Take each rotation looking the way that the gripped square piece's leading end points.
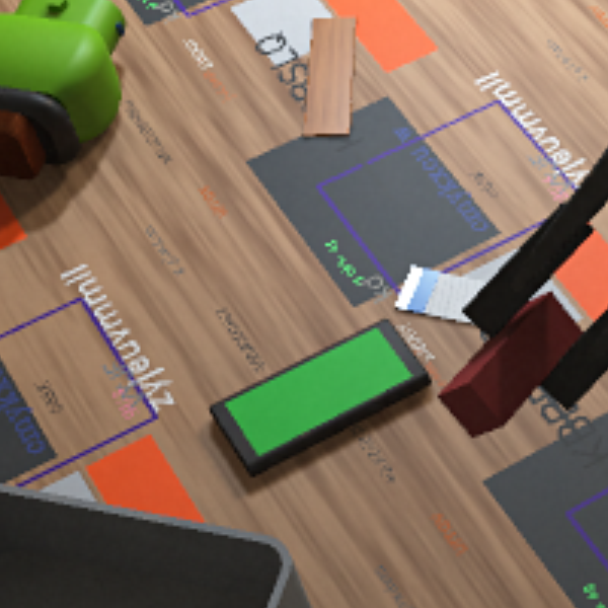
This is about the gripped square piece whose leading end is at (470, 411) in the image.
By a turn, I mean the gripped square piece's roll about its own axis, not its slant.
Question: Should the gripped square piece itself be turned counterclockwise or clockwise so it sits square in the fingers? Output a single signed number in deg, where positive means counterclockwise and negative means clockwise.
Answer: -13
